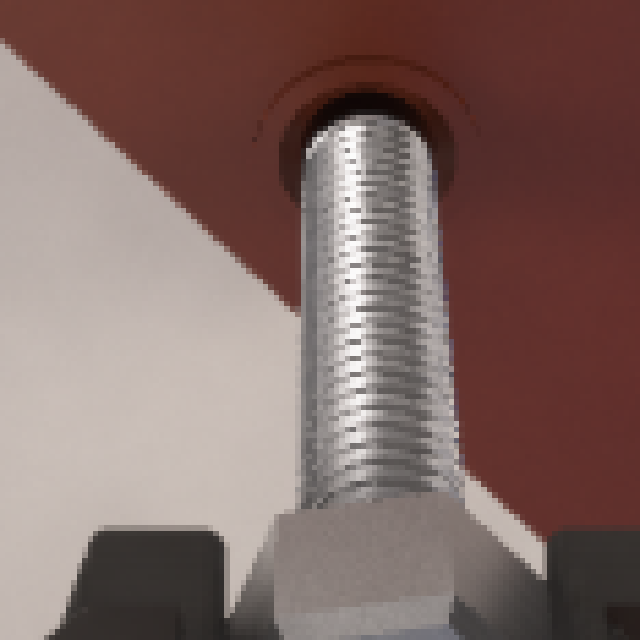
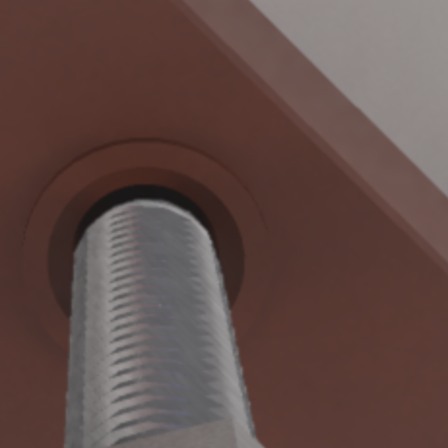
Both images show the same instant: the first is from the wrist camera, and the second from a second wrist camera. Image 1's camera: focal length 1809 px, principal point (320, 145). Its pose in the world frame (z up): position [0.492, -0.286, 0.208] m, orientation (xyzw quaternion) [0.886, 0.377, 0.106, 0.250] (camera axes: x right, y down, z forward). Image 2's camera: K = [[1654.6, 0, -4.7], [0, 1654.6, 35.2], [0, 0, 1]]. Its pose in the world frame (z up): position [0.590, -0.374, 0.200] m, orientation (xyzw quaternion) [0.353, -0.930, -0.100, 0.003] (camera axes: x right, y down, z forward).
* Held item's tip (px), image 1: (367, 168)
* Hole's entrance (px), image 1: (367, 160)
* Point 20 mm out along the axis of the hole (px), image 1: (373, 290)
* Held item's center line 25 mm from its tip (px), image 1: (374, 338)
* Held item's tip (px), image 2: (145, 267)
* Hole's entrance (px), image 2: (145, 262)
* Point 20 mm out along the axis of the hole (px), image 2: (152, 353)
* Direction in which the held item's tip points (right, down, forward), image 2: [0.06, -0.19, 0.98]
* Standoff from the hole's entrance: 1.3 mm
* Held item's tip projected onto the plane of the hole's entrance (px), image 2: (145, 262)
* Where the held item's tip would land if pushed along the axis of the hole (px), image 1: (367, 160)

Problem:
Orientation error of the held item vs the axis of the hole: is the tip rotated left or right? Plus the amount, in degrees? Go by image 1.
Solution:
0°

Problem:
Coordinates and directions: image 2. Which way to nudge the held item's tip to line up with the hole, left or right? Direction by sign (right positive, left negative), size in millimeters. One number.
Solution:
0.0
